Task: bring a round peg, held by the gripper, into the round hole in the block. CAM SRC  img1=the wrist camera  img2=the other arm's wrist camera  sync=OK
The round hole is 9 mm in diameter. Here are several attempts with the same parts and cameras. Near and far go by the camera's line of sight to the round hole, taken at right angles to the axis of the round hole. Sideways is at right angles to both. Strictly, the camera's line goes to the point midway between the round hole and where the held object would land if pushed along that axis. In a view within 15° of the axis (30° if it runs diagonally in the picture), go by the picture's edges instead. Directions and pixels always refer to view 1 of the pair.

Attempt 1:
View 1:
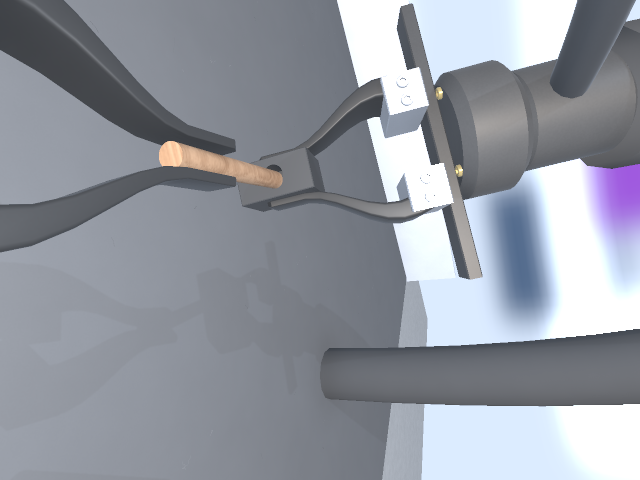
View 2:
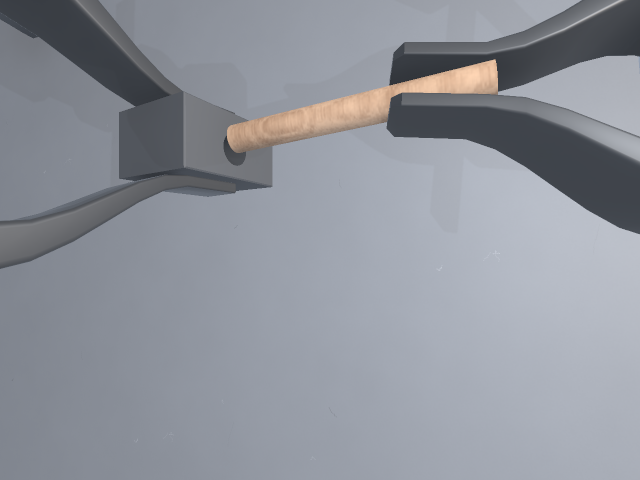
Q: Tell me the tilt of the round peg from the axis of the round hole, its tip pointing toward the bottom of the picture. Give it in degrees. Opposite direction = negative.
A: -6.7
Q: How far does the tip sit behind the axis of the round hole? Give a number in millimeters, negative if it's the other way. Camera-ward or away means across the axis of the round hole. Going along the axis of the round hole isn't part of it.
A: -2
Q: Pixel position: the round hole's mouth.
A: (273, 174)
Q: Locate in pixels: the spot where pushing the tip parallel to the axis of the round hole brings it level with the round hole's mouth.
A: (275, 180)
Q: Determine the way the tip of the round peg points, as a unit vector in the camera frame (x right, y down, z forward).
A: [0.30, -0.06, 0.95]

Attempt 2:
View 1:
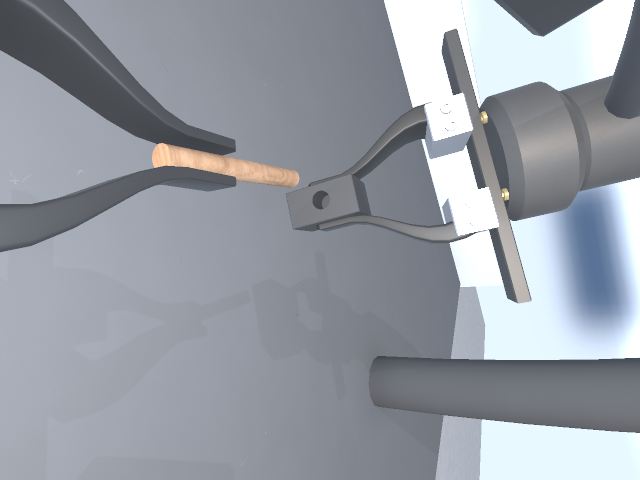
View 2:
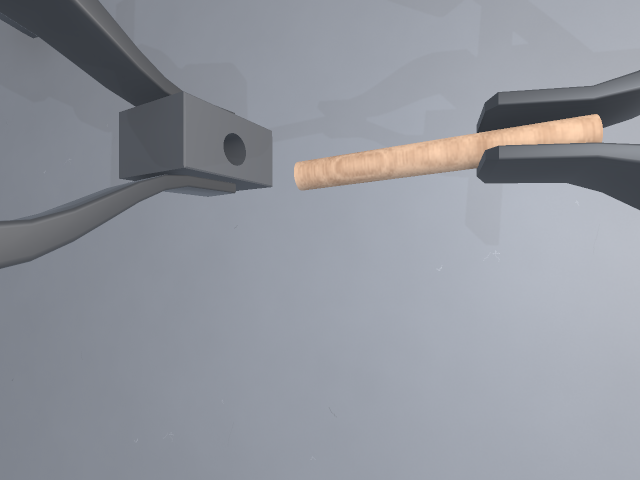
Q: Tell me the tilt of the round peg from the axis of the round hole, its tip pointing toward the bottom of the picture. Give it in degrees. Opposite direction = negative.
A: -7.5
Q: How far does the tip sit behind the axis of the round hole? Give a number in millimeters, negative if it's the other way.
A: +9
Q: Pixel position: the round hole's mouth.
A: (321, 199)
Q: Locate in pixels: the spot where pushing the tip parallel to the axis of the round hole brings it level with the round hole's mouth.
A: (307, 185)
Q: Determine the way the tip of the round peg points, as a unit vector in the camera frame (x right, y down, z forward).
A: [0.47, -0.06, 0.88]

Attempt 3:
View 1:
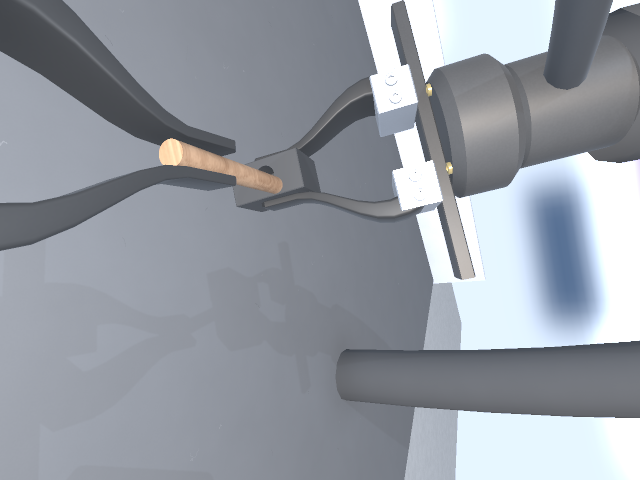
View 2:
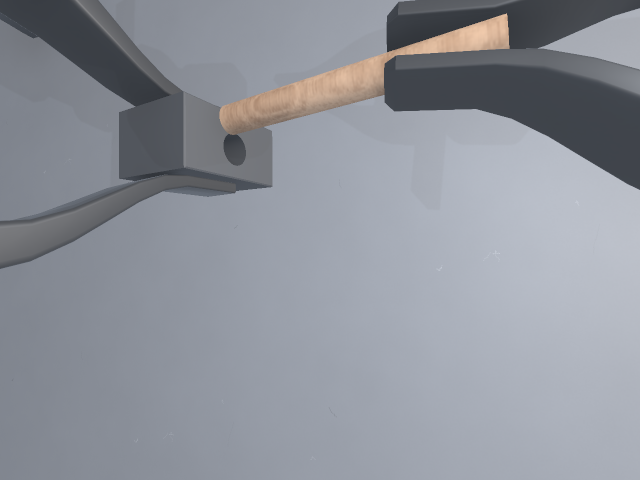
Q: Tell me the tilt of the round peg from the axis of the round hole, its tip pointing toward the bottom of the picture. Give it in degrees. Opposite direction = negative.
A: -2.2
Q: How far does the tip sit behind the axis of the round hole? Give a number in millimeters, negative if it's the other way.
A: -8
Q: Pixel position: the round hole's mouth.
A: (265, 175)
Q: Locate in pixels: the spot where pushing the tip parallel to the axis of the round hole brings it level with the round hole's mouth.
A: (277, 186)
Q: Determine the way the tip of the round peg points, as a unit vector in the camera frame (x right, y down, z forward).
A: [0.30, -0.01, 0.96]

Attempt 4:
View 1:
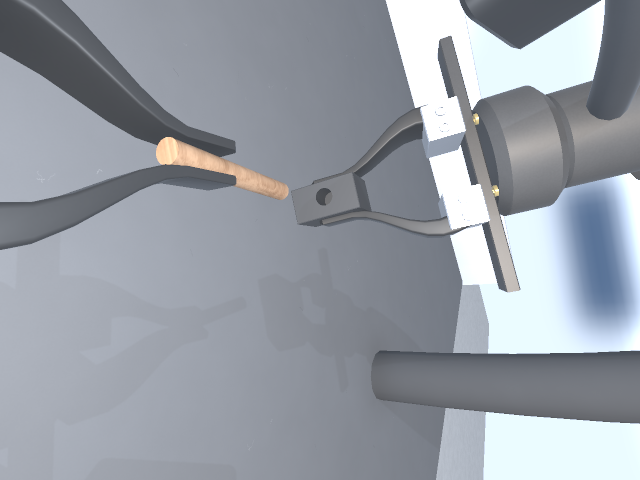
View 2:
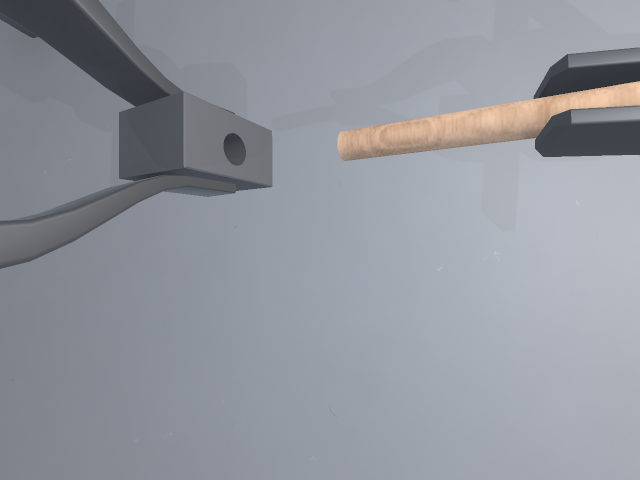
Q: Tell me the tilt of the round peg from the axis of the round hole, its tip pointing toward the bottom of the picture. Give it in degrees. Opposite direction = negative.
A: +0.9
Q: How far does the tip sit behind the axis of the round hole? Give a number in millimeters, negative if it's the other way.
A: +8
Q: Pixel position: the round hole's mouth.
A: (324, 196)
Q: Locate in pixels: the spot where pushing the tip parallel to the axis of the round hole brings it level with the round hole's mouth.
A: (306, 199)
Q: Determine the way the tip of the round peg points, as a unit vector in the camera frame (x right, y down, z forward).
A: [0.36, 0.04, 0.93]

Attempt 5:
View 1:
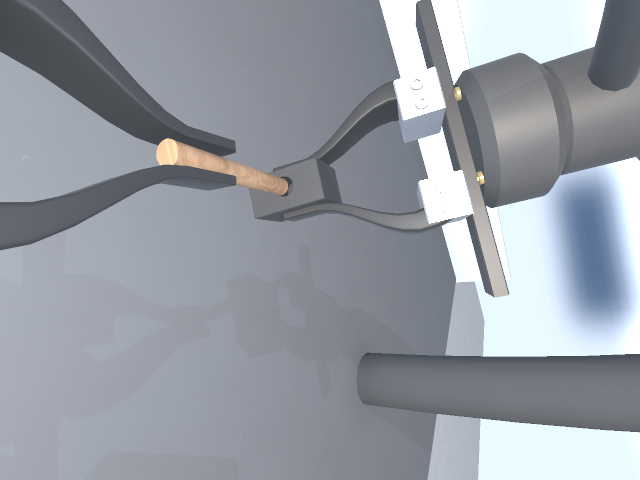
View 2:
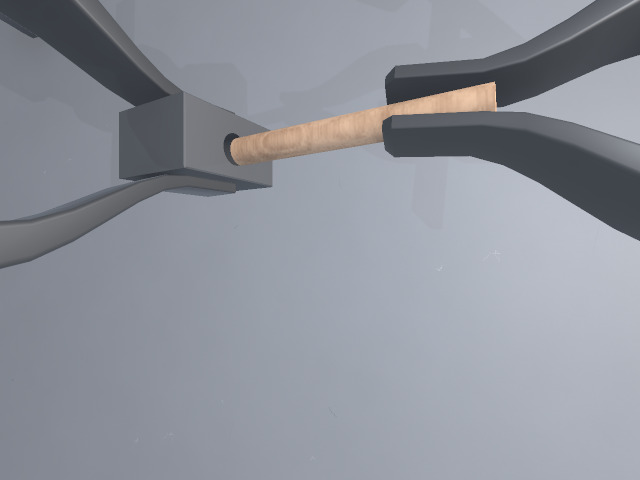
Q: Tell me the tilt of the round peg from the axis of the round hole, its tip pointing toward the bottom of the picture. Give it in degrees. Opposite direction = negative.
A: -0.8
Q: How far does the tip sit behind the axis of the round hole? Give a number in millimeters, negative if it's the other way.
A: +2
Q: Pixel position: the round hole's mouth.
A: (284, 186)
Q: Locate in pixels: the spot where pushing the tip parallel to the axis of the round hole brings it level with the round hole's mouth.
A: (280, 186)
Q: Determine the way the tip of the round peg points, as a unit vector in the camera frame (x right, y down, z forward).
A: [0.35, 0.00, 0.94]
